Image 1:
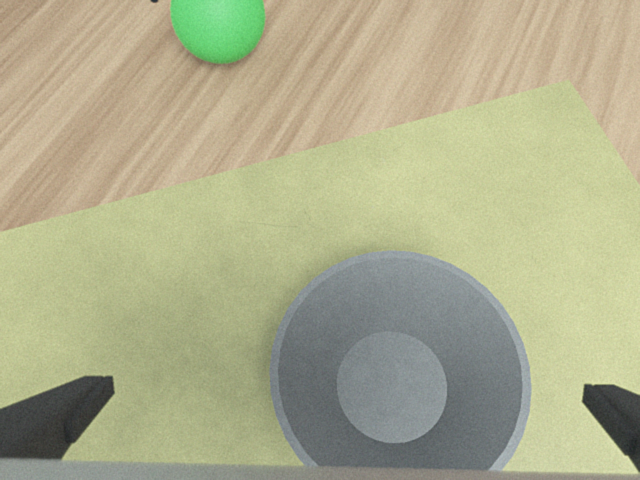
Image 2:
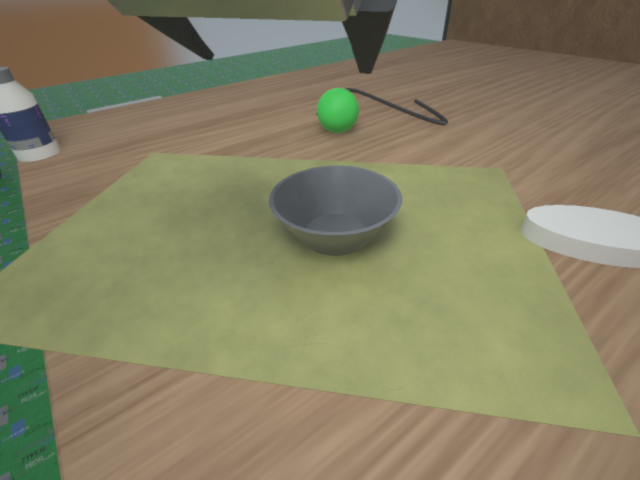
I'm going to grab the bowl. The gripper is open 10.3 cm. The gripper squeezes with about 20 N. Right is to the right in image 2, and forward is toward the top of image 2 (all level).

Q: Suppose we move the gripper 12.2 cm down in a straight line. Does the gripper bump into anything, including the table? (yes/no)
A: yes
